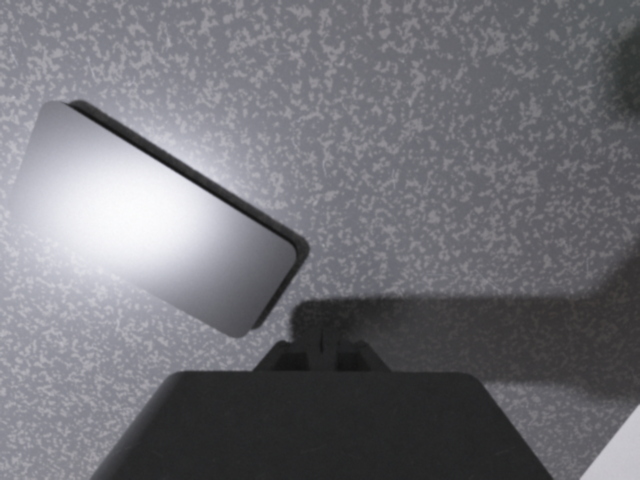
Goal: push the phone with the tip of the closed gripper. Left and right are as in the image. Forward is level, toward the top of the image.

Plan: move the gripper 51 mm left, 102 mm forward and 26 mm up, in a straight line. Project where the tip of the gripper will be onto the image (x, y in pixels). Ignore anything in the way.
(195, 162)

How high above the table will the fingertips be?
31 mm

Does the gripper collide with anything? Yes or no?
No
